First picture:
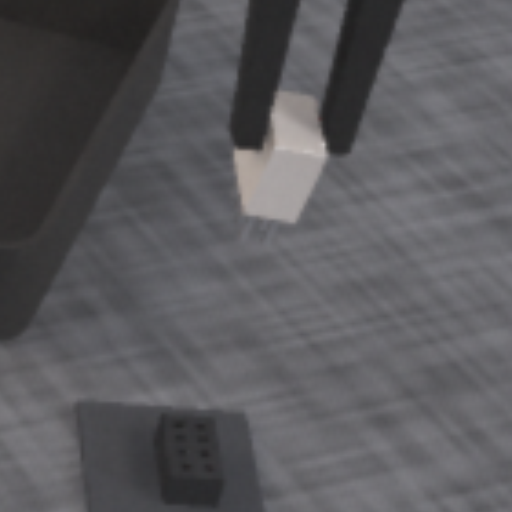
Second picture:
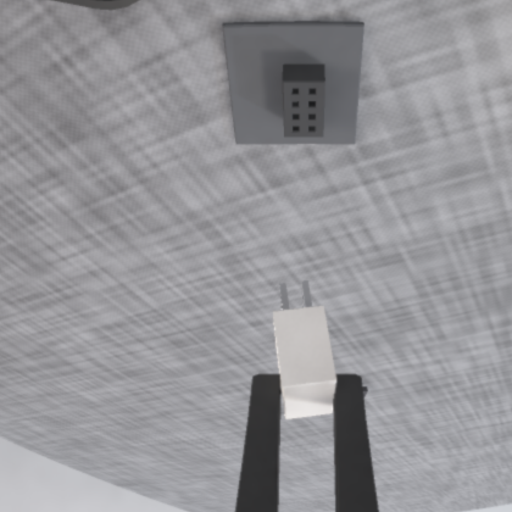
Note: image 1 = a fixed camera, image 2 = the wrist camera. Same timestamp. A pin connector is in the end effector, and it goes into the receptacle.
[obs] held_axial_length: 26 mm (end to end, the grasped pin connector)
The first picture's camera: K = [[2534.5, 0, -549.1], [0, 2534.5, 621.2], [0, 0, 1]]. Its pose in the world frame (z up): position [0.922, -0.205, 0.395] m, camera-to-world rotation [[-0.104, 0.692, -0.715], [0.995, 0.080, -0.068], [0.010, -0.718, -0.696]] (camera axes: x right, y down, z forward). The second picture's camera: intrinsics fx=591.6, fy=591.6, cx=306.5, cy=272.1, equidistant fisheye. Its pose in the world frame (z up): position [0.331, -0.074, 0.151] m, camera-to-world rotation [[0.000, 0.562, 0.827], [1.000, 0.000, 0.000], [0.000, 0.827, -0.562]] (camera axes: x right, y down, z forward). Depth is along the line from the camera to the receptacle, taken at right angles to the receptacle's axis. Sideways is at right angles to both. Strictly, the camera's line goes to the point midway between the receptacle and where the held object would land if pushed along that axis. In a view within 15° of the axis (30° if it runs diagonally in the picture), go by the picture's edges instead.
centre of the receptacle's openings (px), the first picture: (192, 445)
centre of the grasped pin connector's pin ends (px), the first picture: (249, 218)
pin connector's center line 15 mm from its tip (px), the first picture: (275, 162)
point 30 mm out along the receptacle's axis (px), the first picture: (221, 343)
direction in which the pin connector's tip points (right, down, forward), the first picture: [-0.14, 0.67, 0.73]
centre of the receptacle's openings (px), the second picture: (303, 111)
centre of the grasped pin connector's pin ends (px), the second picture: (294, 299)
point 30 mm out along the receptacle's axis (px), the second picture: (303, 182)
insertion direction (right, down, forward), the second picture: [0.00, -0.83, 0.56]
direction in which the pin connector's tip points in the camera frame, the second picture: [-0.14, -0.84, 0.52]
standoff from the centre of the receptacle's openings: 65.9 mm
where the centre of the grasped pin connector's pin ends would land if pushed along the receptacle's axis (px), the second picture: (297, 116)
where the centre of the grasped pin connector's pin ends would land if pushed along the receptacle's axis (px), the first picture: (185, 451)

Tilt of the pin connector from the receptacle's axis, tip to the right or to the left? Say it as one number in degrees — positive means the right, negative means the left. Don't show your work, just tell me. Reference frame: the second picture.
-8

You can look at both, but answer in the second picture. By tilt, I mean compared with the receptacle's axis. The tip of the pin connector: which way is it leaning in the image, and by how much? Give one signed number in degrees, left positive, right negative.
8°

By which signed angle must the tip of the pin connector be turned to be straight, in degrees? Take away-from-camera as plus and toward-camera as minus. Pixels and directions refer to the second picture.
+2°

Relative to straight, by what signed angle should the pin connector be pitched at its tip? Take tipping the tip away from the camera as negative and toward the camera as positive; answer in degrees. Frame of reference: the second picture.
-2°

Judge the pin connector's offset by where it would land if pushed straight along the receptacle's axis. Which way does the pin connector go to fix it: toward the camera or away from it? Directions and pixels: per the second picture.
Toward the camera, 2.4 mm.

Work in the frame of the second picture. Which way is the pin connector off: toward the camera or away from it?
Away from the camera, 2.4 mm.

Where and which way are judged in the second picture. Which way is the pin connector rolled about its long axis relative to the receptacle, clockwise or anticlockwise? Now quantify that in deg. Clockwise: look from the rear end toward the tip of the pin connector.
0°

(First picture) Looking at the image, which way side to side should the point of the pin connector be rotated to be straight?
Right
